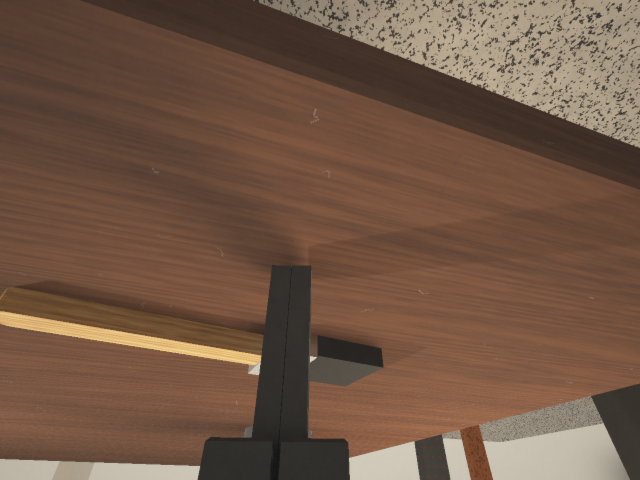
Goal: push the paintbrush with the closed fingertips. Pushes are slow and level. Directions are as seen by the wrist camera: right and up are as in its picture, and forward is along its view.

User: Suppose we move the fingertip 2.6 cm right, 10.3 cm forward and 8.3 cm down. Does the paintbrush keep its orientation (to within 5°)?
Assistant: No
